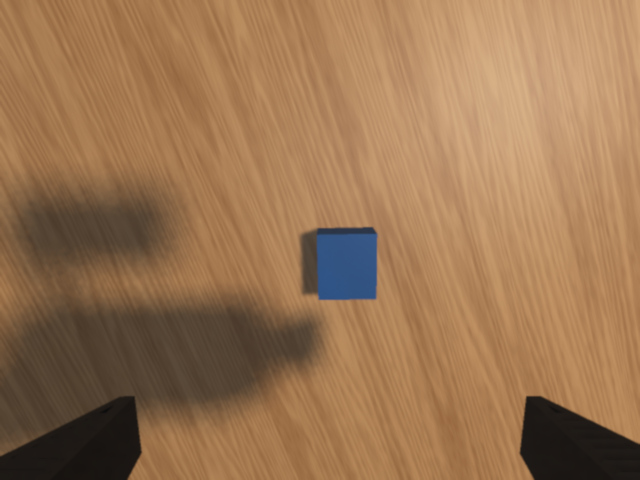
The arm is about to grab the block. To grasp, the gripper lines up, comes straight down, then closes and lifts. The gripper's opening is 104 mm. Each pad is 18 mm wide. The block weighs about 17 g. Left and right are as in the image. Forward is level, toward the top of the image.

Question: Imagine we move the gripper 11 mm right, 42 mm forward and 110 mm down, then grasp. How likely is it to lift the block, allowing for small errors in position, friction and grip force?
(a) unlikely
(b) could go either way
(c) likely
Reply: b
